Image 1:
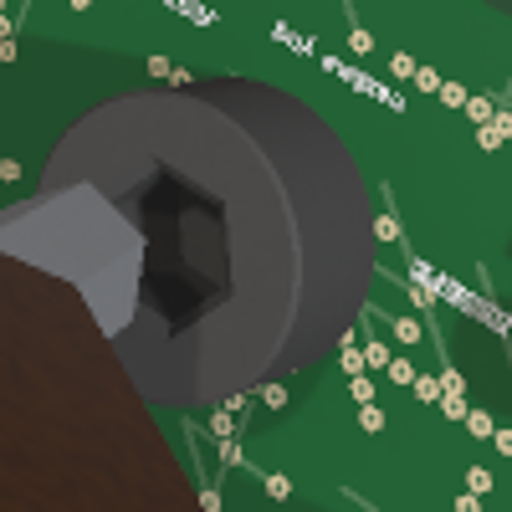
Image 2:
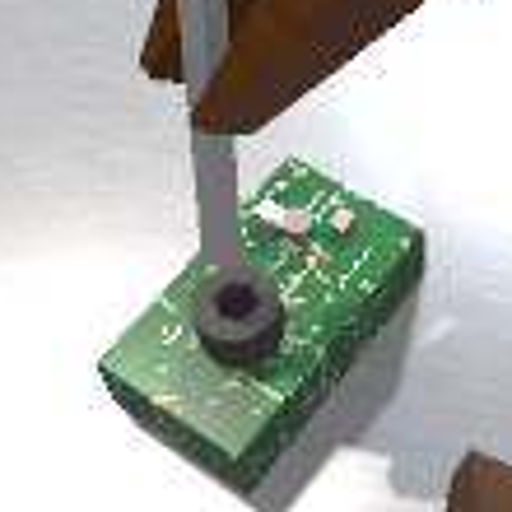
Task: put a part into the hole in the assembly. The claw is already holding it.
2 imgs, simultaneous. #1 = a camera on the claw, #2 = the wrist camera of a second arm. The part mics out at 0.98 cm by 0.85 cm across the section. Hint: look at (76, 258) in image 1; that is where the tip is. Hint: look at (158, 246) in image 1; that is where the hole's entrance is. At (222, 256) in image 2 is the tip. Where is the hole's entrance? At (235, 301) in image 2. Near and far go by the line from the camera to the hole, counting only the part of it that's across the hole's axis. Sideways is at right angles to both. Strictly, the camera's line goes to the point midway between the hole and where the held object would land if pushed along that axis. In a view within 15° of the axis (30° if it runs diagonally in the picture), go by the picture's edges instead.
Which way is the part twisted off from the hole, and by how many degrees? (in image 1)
Clockwise, 15°
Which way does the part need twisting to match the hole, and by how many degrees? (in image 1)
Counterclockwise, 15°
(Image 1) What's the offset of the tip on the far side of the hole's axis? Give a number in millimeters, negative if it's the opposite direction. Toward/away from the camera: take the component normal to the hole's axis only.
-2.5
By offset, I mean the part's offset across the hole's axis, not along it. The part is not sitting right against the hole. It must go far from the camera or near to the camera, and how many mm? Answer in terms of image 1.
Far from the camera, by 2.5 mm.
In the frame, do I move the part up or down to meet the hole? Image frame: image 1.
down
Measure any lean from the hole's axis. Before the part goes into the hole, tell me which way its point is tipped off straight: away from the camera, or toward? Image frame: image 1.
Away
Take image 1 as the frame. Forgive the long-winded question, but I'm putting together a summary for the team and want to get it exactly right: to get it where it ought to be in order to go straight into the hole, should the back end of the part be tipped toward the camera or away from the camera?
Away
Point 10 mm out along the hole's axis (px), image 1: (87, 266)
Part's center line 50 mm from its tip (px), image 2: (207, 67)
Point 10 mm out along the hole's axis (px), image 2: (229, 278)
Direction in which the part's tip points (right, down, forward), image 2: [-0.06, 0.75, 0.66]
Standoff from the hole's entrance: 15.2 mm
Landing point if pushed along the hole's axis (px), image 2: (231, 292)
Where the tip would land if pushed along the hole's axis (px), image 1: (186, 228)
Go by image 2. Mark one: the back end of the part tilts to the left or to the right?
right
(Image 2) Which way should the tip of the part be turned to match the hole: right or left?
Right
